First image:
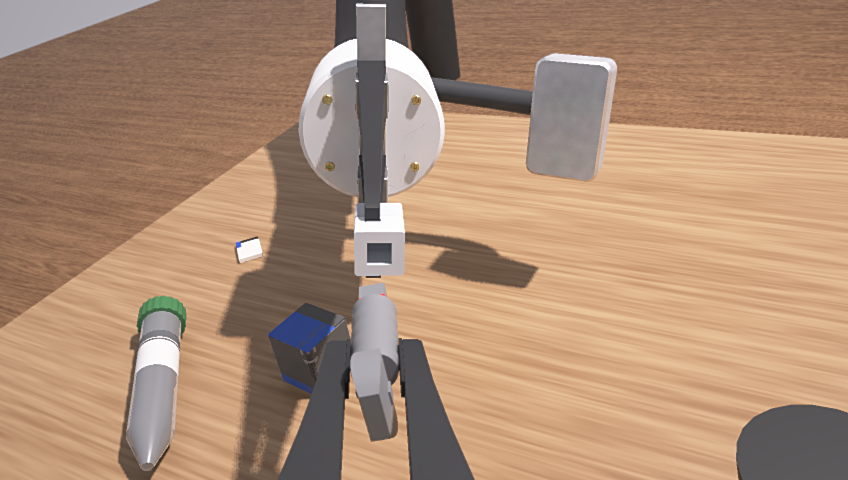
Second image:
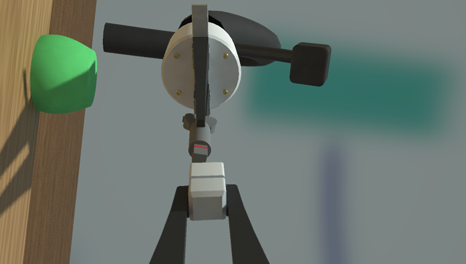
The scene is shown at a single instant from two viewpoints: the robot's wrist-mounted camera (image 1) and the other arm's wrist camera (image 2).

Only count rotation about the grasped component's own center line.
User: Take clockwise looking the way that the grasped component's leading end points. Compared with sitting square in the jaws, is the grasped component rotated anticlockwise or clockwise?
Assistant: anticlockwise
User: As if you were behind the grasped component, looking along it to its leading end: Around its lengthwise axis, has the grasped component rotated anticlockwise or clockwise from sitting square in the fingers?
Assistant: anticlockwise
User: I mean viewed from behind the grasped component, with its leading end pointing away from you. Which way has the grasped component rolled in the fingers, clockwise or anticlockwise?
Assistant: anticlockwise
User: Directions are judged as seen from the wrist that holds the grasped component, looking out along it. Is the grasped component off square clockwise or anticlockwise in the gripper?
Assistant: anticlockwise
